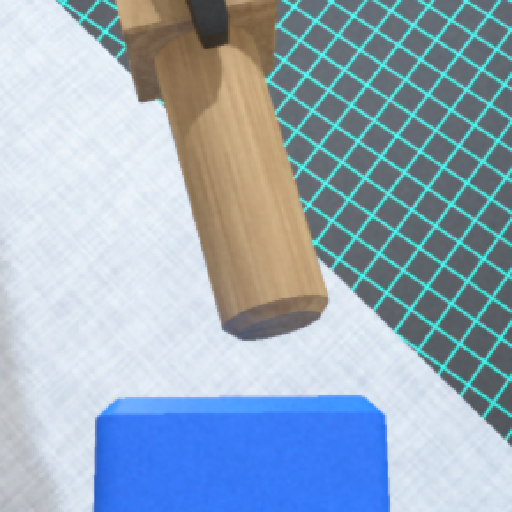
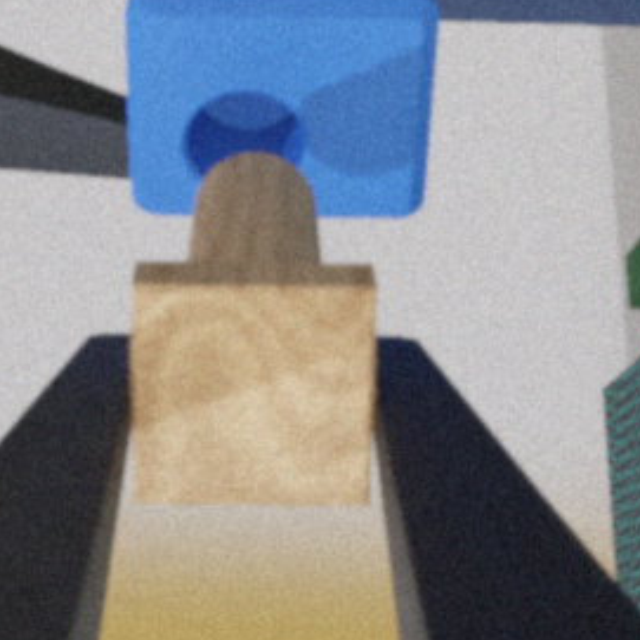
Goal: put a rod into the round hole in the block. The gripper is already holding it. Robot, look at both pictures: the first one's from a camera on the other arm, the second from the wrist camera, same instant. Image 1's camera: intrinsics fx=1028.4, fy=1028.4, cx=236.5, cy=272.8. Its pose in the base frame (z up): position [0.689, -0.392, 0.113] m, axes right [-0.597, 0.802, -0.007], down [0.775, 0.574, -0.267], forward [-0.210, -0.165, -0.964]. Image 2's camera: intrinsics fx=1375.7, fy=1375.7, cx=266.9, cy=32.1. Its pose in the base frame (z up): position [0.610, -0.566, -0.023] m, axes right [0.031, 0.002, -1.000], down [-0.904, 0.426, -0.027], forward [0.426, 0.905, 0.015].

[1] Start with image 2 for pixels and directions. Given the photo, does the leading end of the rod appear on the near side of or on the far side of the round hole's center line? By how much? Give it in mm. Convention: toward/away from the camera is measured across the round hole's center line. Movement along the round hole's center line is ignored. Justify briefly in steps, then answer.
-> Image 2: leading end at (255, 205), round hole at (246, 146)
Image 1: leading end at (278, 326), round hole at (273, 413)
Let g be the gap along the axis, d the offset away from image 2's camera, and s the offset to the right in image 2
s ≈ 1.4 mm
In image 2 it looks 7.1 mm out along the axis: 0.54 g + 0.84 d - 0.01 s = 7.1
In image 1 it looks 11.4 mm out along the axis: 0.99 g - 0.15 s = 11.4
Solving: g = 11.7 mm, d = 0.9 mm
Answer: far side, 0.9 mm
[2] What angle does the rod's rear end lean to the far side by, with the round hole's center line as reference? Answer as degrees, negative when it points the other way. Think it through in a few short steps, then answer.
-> If it were straight, the rod would be seen about 35° from end-on
It's seen about 21° from end-on
Its rear end leans 35 - 21 = 14° to the near side, so its leading end points to the far side
Answer: -14
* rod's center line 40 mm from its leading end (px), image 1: (206, 62)
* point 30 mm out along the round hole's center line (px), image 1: (269, 193)
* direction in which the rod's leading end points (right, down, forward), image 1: [0.25, 0.93, -0.28]
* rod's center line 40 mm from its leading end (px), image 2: (253, 361)
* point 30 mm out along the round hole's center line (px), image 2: (240, 294)
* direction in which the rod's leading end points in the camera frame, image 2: [0.00, -0.24, 0.97]
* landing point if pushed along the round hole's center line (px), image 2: (256, 152)
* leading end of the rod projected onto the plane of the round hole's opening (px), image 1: (280, 415)
